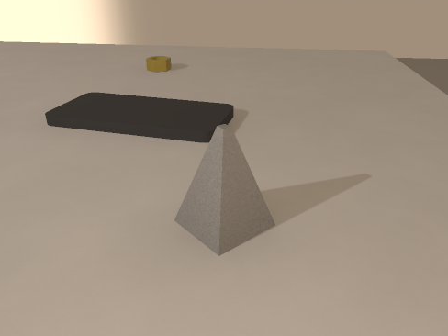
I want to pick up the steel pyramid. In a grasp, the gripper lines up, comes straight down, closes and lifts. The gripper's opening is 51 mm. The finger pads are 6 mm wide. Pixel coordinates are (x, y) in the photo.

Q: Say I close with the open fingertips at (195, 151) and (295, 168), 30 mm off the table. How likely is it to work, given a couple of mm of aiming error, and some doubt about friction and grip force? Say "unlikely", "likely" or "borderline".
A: unlikely
